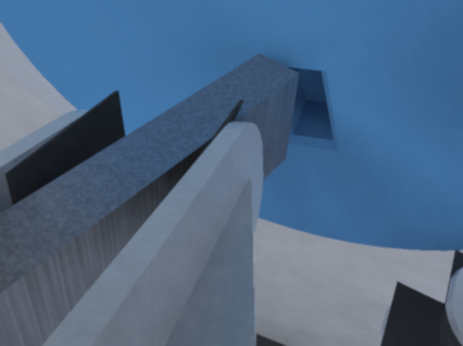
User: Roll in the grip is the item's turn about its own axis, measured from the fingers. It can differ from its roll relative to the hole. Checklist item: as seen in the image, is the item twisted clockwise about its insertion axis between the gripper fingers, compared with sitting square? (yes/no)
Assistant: Yes
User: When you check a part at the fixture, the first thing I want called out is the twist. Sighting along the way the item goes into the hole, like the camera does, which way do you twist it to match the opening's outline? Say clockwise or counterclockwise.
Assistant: counterclockwise
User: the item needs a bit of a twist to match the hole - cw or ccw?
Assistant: ccw
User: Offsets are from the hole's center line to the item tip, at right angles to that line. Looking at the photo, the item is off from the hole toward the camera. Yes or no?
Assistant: Yes
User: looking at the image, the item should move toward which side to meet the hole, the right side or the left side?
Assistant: the right side
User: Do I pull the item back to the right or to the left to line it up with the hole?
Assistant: right
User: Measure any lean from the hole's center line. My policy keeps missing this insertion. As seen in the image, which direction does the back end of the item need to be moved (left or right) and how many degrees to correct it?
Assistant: Right, 21 degrees
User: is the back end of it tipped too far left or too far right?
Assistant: left
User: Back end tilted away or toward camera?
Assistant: toward
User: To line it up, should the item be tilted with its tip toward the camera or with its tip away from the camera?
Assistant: Tilt it 10° with its tip toward the camera.
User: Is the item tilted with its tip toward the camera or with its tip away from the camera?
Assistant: It's tilted 10° with its tip away from the camera.
